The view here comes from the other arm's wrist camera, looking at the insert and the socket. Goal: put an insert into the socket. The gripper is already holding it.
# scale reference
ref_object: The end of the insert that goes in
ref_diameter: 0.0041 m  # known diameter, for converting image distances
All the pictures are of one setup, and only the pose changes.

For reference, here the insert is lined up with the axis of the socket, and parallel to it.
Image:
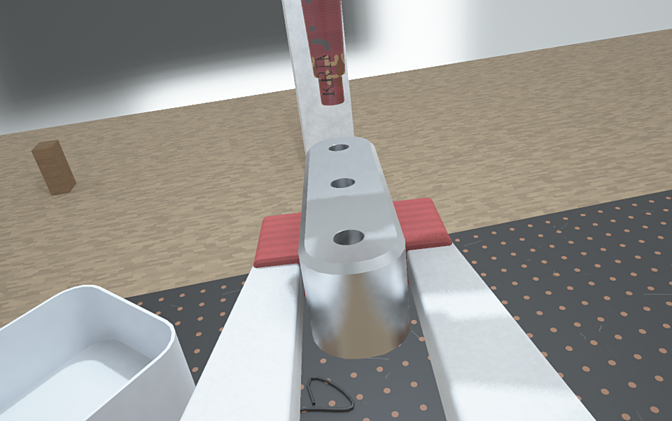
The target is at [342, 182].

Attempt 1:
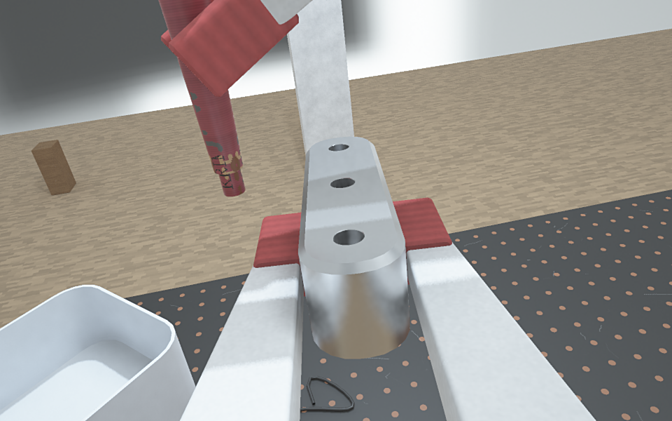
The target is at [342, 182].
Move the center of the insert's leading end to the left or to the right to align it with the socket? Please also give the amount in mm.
20.1 mm right

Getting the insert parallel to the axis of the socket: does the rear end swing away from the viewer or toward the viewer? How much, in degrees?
0 degrees

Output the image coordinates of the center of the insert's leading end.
[234, 192]

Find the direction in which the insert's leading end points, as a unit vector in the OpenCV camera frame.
[0.14, 0.89, 0.44]

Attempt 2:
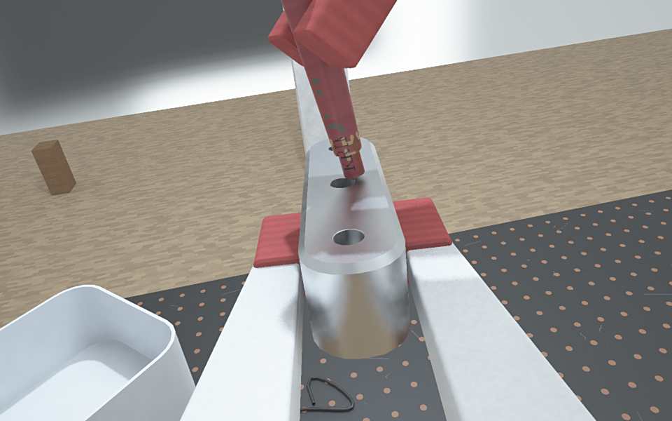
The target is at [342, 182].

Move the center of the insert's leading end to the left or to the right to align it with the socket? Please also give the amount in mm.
2.5 mm left

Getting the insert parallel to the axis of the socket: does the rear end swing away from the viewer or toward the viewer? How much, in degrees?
2 degrees toward

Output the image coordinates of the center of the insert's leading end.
[354, 174]

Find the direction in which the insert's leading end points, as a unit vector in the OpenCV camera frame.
[0.27, 0.88, 0.39]

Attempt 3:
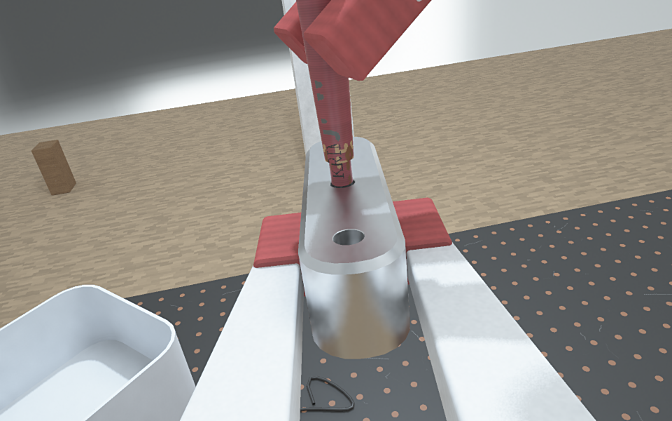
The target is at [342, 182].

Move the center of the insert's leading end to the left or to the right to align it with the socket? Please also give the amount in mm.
0.0 mm

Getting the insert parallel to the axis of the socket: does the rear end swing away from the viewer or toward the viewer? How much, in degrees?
0 degrees

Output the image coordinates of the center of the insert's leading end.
[342, 182]

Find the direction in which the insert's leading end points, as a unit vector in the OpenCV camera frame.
[0.12, 0.89, 0.43]

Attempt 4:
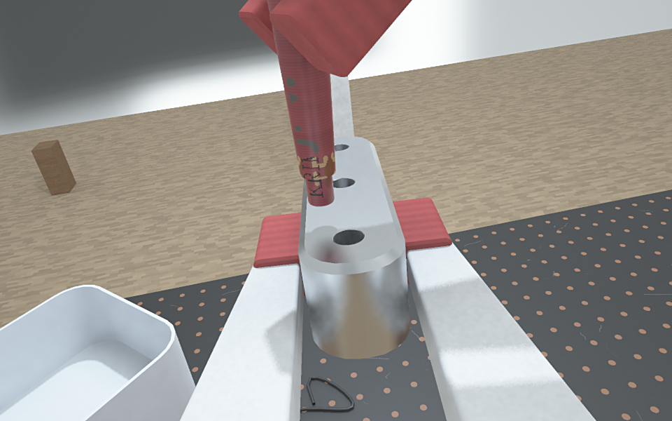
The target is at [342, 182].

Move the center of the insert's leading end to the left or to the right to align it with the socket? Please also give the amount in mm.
3.9 mm right

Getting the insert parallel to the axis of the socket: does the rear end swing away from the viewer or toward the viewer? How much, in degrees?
2 degrees away

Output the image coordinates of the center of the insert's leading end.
[321, 200]

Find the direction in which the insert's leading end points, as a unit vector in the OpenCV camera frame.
[0.09, 0.88, 0.47]

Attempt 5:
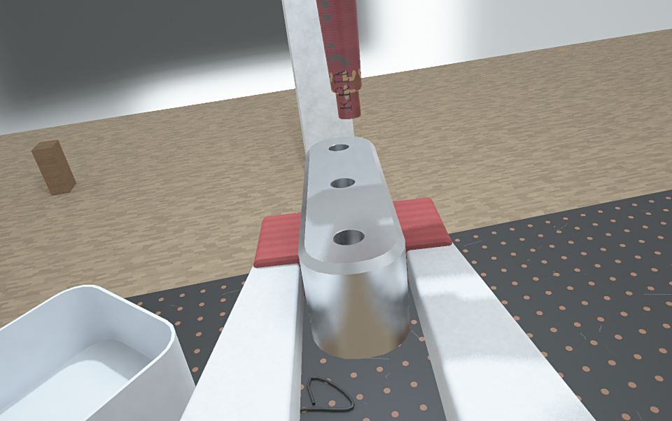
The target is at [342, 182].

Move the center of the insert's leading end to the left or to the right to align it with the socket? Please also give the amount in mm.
2.7 mm left

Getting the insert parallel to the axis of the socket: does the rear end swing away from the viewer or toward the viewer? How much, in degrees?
2 degrees toward

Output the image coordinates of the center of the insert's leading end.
[349, 116]

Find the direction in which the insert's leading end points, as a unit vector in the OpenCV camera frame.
[0.13, 0.91, 0.41]

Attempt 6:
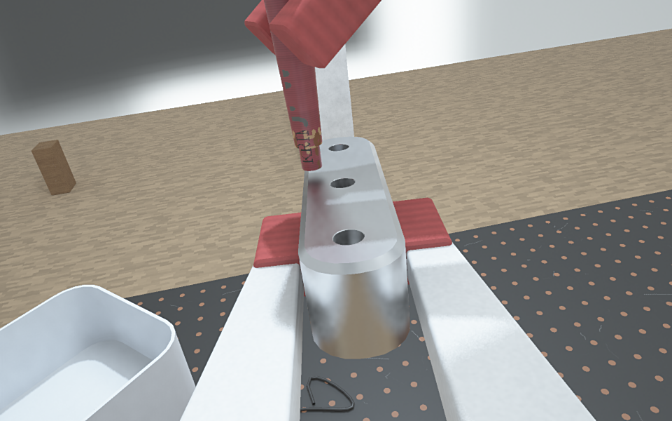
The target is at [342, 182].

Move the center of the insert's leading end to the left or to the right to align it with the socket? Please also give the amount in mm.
5.4 mm right

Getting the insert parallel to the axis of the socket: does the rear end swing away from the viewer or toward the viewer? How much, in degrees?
0 degrees

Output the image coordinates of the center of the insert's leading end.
[312, 167]

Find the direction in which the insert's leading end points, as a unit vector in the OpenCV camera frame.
[0.12, 0.90, 0.43]

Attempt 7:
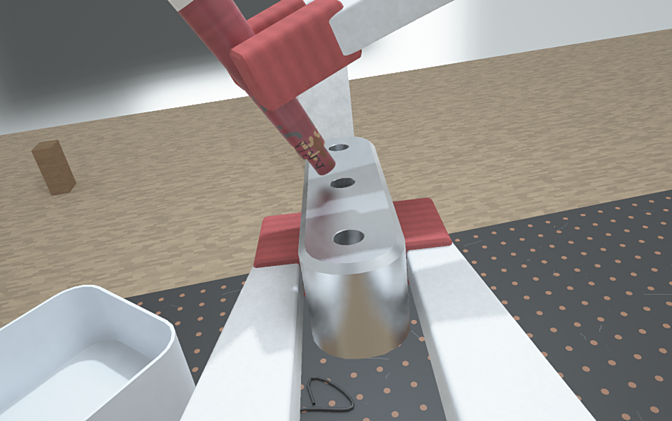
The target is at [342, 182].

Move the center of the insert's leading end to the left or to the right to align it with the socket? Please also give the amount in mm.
2.6 mm right

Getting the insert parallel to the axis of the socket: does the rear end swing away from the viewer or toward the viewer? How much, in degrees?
8 degrees away

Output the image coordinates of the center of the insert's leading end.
[327, 168]

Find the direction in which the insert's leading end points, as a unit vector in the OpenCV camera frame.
[0.53, 0.68, 0.50]
